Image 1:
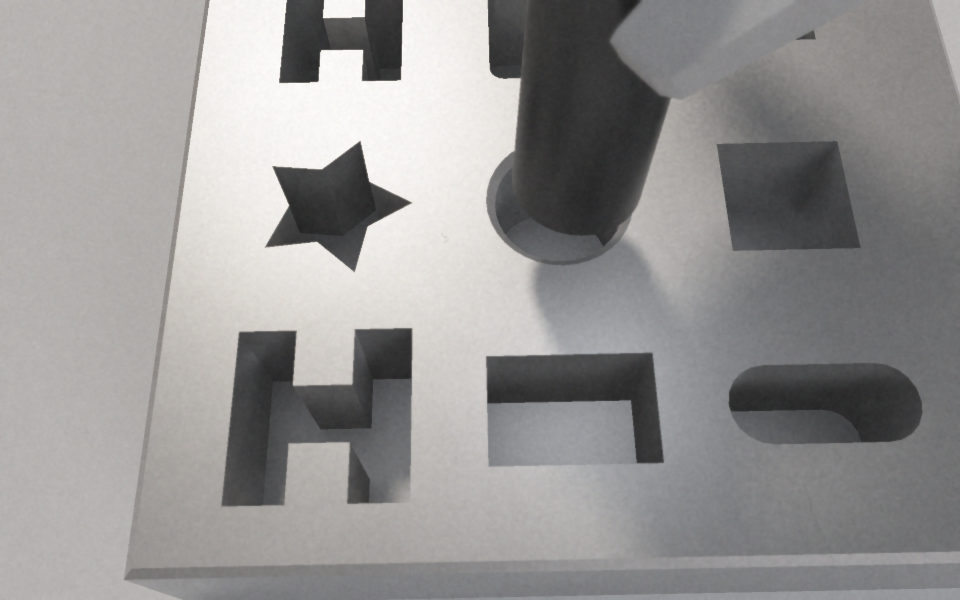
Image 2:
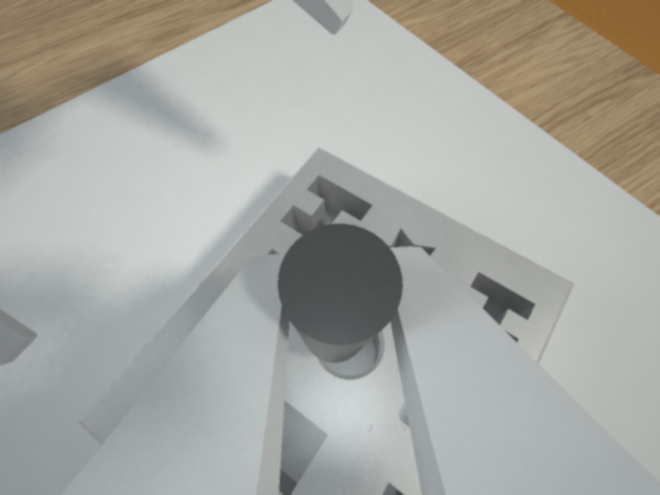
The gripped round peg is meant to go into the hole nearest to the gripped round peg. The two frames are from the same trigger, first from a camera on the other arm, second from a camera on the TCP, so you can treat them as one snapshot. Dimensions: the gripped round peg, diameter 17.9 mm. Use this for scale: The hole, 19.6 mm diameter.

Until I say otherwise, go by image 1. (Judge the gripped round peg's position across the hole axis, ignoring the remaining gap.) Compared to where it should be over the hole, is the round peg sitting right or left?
right
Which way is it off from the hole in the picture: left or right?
Right
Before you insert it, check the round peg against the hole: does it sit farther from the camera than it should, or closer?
Closer
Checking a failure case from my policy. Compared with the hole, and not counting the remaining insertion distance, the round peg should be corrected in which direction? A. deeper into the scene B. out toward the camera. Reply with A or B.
A
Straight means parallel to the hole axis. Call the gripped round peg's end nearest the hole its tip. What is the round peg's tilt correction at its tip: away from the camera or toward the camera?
The tip needs 5° away from the camera.
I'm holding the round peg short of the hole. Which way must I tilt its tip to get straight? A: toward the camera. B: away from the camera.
B
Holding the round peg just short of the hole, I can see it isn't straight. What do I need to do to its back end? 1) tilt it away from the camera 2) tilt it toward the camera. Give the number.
2
